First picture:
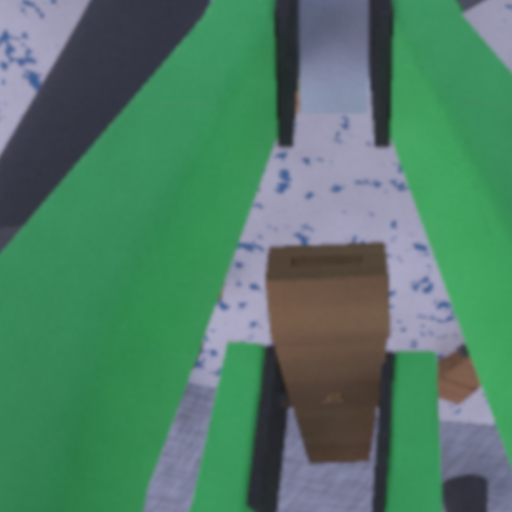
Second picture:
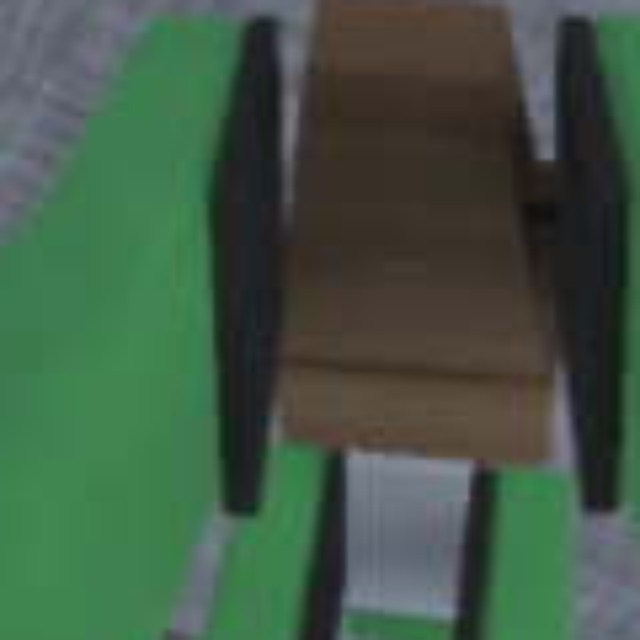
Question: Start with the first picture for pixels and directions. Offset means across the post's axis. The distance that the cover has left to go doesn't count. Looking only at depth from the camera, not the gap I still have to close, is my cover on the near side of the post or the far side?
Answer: It's on the near side.

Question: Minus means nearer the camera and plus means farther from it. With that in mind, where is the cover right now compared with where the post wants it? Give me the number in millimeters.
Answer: -6 mm

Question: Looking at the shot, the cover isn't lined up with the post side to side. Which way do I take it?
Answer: Right

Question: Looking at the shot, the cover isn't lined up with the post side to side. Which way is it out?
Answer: Left

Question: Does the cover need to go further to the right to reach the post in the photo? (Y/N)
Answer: Y

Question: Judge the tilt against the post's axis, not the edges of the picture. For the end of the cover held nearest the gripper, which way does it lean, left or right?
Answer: right
